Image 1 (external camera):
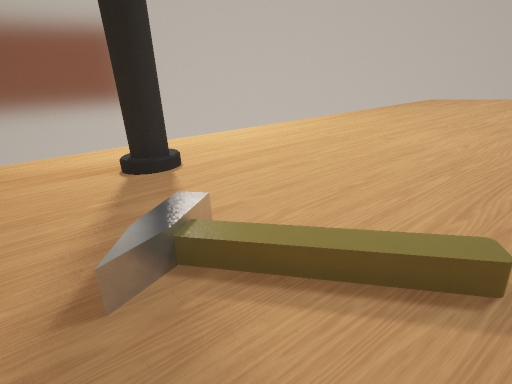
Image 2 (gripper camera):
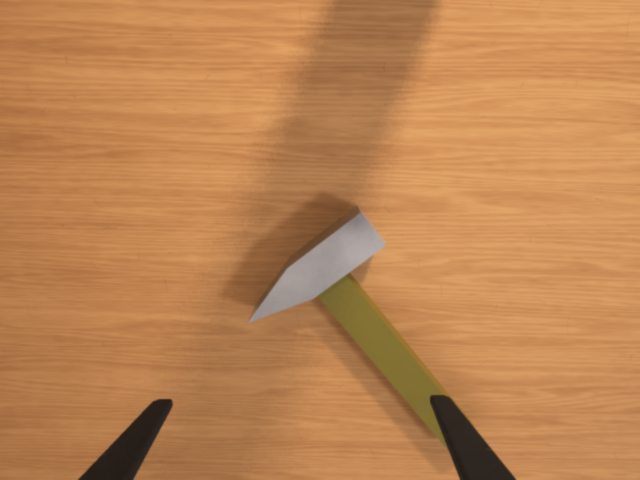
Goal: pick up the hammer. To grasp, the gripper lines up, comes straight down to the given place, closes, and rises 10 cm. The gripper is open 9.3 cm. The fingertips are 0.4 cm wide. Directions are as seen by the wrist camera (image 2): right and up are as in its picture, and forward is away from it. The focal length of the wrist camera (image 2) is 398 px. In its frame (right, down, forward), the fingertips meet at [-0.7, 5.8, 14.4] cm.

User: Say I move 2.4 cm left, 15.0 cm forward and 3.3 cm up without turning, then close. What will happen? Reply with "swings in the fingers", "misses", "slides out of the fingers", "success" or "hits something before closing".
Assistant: hits something before closing

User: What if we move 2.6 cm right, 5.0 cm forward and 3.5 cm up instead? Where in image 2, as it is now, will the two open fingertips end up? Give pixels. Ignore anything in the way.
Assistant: [263, 289] and [454, 285]

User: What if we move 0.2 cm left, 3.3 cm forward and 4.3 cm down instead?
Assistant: [195, 468] and [405, 465]

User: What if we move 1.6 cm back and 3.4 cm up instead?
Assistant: [154, 316] and [443, 311]

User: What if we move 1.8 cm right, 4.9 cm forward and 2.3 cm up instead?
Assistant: [246, 315] and [439, 312]

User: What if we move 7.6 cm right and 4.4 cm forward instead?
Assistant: [367, 364] and [564, 361]

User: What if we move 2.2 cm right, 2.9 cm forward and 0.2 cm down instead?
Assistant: [247, 381] and [462, 378]
